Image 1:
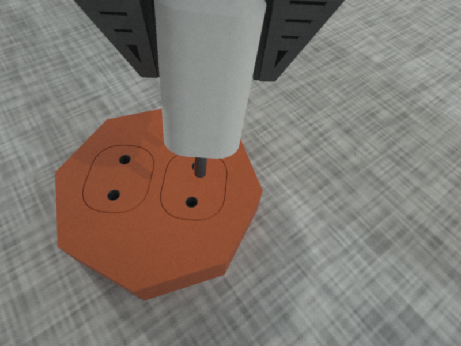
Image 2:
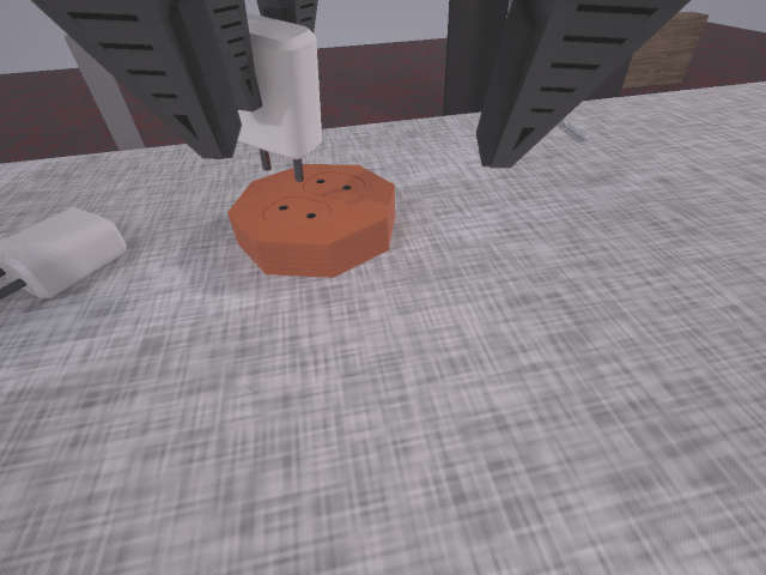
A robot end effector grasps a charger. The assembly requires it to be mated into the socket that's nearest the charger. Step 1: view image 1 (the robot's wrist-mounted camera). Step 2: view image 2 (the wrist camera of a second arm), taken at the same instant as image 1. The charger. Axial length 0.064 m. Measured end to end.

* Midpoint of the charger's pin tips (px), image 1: (201, 155)
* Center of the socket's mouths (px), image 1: (194, 183)
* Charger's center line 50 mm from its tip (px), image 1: (209, 27)
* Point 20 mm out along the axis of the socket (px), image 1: (191, 158)
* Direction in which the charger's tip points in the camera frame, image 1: [-0.12, 0.64, 0.76]
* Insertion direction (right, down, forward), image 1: [-0.05, 0.53, 0.85]
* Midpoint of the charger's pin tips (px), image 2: (283, 174)
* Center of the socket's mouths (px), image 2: (296, 211)
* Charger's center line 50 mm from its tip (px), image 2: (267, 66)
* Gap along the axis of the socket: 23 mm
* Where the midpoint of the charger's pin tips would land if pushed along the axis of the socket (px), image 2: (292, 214)
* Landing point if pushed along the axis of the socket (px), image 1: (202, 184)

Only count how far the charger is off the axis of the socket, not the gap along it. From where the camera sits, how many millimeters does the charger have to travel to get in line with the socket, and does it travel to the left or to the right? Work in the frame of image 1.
4 mm, to the left

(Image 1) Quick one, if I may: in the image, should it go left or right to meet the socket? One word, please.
left

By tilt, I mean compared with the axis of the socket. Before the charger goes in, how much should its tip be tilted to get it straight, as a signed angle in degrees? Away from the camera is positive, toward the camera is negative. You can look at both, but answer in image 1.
+8°

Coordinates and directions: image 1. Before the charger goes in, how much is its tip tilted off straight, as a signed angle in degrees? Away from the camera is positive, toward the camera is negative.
-8°

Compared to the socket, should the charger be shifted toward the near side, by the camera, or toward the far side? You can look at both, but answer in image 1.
Toward the far side, 1 mm.

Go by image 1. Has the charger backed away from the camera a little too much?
No

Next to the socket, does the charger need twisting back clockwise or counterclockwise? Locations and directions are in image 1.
clockwise

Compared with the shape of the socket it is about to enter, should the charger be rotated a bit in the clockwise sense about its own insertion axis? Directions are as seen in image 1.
Yes

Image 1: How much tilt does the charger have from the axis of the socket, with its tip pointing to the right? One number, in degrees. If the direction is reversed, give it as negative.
-5

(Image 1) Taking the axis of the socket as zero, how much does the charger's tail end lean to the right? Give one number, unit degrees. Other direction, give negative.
5

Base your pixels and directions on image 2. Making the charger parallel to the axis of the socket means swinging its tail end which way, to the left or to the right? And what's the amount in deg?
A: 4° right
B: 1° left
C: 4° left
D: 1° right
C
